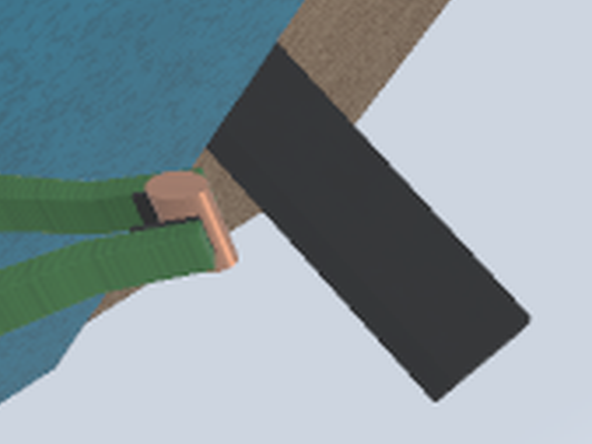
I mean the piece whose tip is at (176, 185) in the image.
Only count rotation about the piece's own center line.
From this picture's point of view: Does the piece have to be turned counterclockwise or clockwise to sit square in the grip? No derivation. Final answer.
counterclockwise

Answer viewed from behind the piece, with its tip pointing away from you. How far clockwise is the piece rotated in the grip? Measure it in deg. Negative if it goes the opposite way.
-12

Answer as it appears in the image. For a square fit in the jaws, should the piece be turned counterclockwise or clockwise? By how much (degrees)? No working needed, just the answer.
12 deg counterclockwise
